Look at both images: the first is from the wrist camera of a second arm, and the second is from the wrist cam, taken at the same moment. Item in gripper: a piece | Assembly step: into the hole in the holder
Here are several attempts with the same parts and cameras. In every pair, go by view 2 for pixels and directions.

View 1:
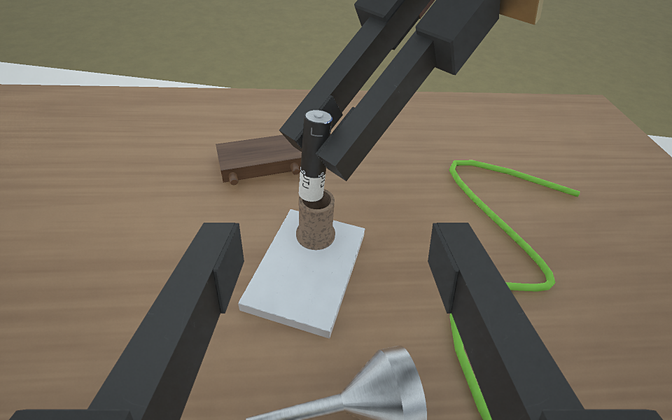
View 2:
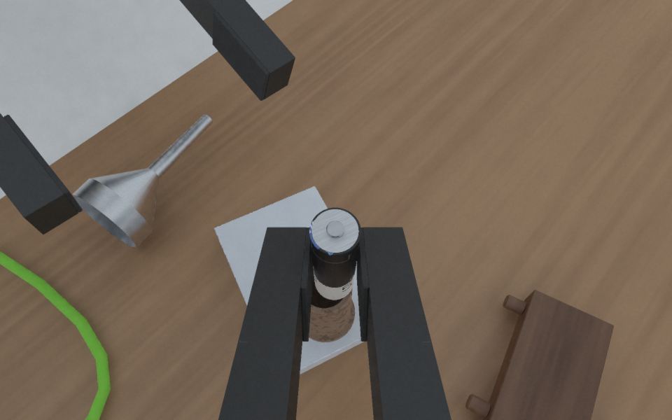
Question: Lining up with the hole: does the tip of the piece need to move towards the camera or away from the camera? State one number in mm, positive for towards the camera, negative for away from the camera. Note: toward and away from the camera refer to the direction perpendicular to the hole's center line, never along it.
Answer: 1.1
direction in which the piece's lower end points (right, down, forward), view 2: [-0.01, 0.41, 0.91]

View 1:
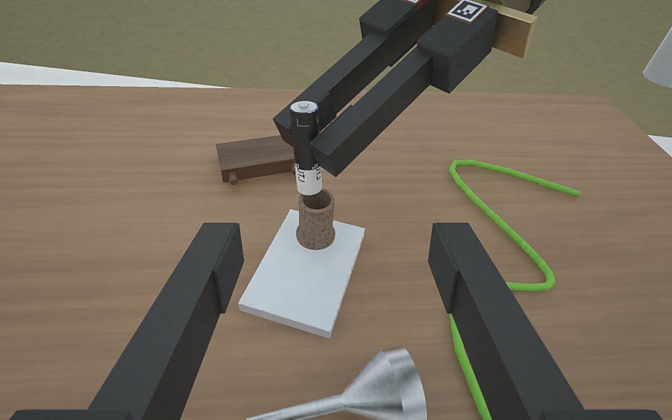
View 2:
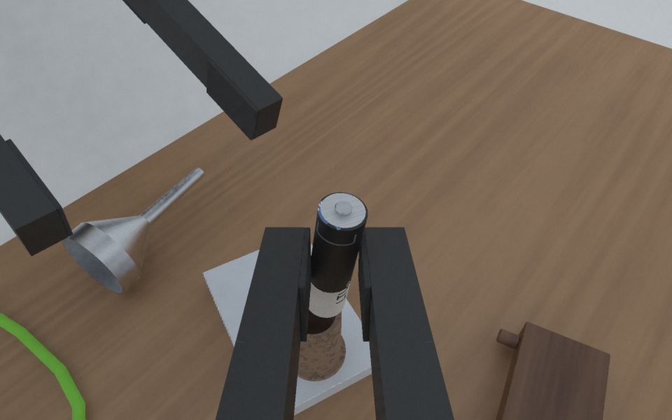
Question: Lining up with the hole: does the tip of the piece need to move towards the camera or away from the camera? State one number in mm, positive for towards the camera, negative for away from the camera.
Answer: 1.2
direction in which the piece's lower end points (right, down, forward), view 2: [-0.12, 0.65, 0.75]

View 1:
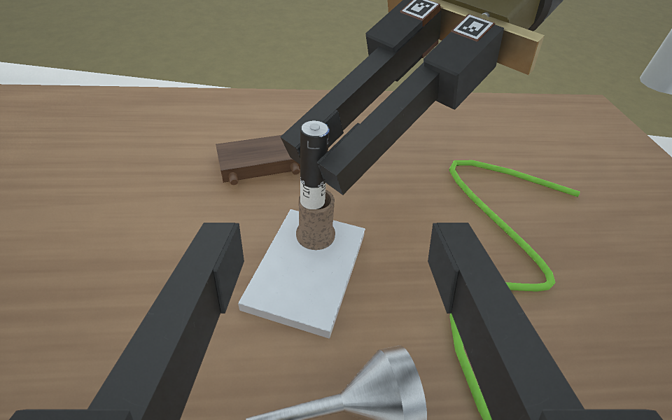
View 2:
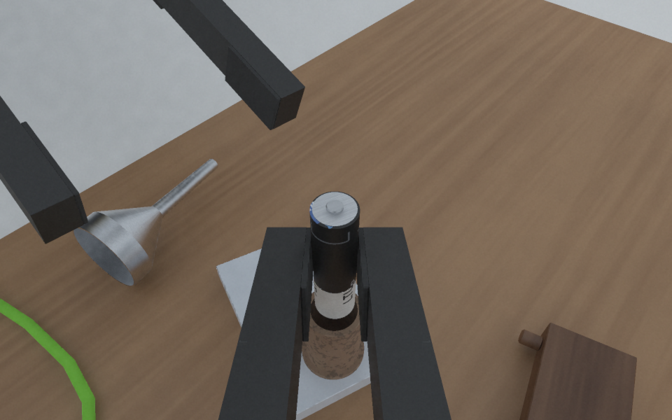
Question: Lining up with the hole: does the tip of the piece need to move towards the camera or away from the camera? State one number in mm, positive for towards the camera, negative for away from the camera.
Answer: 3.0
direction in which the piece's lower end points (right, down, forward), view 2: [0.00, 0.66, 0.75]

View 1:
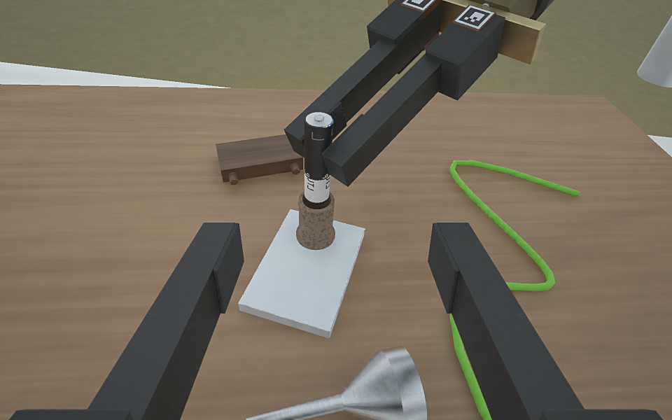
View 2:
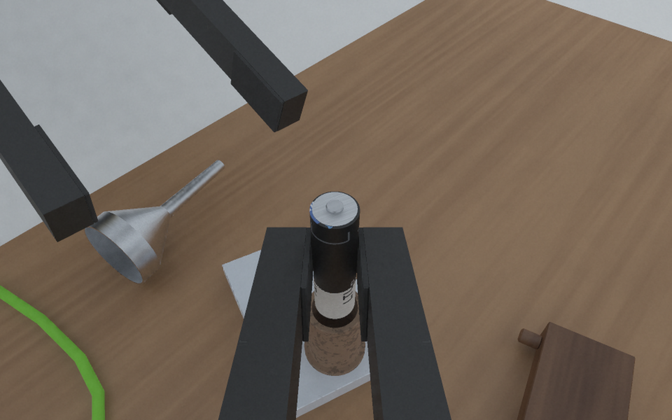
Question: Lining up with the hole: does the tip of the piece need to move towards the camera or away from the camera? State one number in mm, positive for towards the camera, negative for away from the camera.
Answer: 0.0
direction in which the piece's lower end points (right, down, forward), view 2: [0.00, 0.66, 0.75]

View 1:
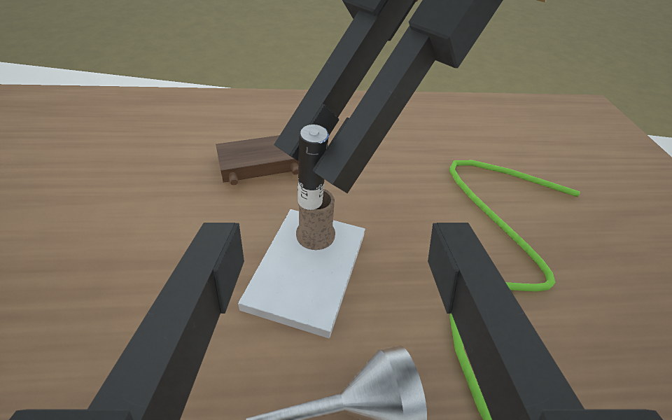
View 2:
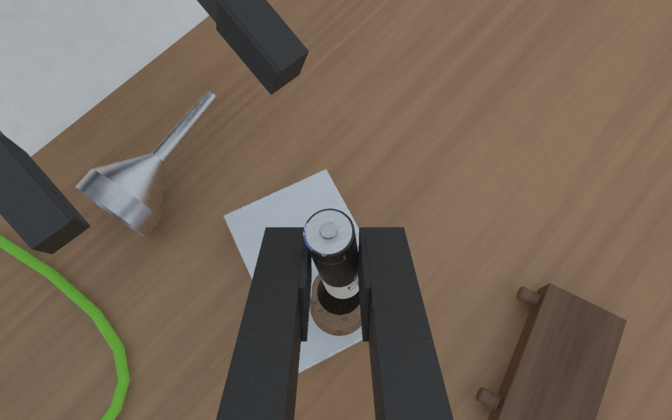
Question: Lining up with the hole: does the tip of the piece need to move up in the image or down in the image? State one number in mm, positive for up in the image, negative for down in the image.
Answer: -4.2
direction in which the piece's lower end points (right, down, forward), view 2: [0.09, 0.39, 0.91]

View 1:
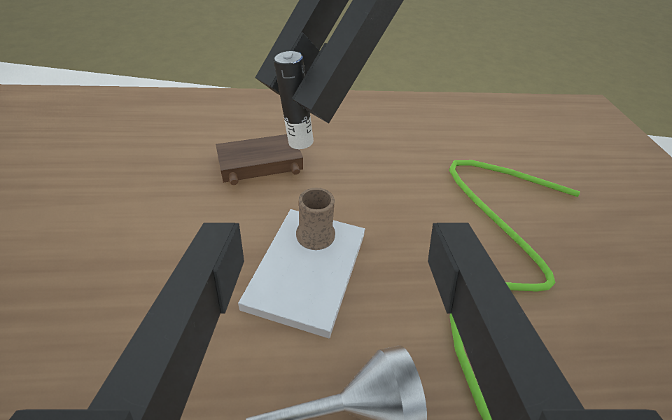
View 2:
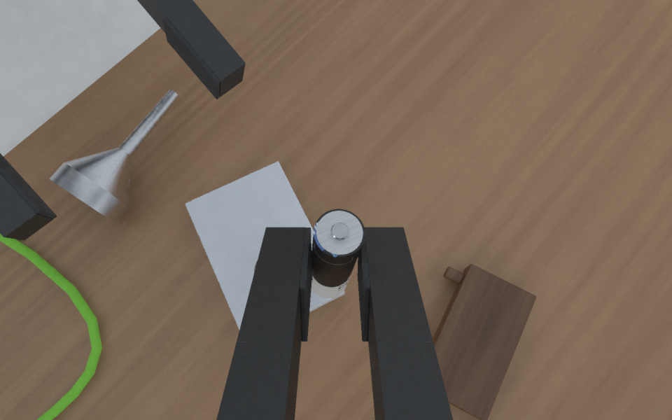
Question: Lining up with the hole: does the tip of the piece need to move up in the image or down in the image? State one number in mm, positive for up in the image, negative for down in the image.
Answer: 7.7
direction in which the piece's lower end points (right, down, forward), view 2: [-0.08, 0.39, 0.92]
